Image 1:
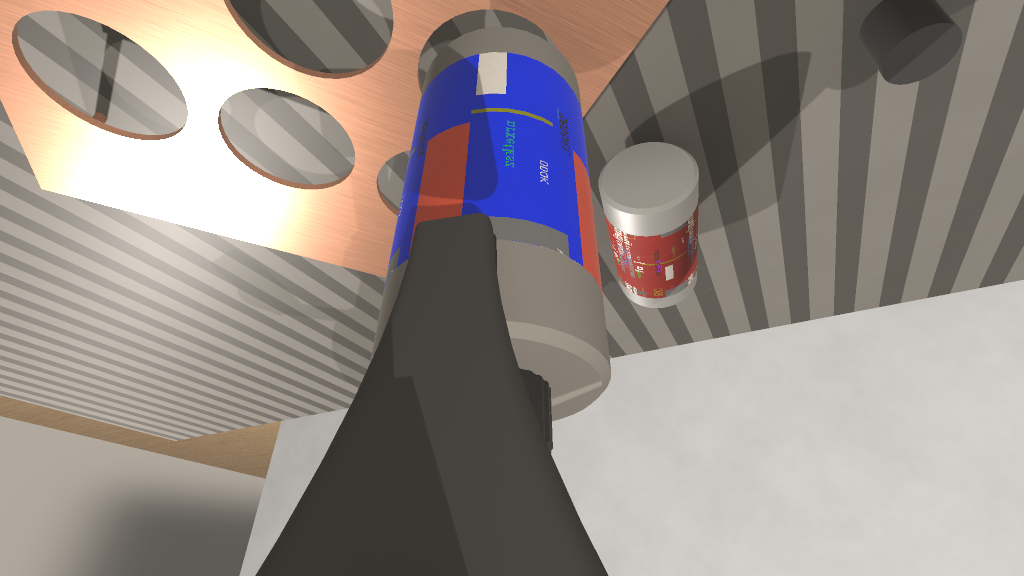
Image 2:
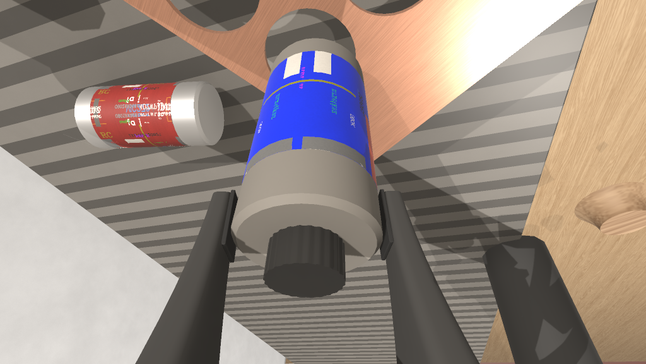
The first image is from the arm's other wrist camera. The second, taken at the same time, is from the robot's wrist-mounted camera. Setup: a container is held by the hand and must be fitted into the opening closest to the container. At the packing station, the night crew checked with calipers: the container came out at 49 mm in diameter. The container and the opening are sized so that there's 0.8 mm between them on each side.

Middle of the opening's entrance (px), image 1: [491, 83]
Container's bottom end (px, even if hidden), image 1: [501, 101]
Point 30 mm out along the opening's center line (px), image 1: [487, 142]
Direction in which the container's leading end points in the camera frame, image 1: [0.01, -0.82, 0.57]
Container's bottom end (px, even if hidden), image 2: [316, 83]
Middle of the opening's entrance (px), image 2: [310, 57]
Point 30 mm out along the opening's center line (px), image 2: [304, 86]
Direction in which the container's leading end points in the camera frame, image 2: [0.02, -0.75, 0.66]
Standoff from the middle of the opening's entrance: 17.4 mm
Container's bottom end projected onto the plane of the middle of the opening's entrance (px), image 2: [318, 66]
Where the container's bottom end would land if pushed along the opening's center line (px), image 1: [502, 68]
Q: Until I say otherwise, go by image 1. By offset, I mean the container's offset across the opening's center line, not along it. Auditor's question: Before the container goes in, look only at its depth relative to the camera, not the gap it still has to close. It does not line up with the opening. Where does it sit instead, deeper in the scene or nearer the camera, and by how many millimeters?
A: Nearer the camera, 6.1 mm
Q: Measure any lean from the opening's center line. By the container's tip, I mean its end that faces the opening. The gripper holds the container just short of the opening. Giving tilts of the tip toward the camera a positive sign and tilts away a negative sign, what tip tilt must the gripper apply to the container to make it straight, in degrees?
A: +2°
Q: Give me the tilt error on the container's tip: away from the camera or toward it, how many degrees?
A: Away from the camera, 2°
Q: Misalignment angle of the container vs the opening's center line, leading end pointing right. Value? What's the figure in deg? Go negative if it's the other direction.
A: 0
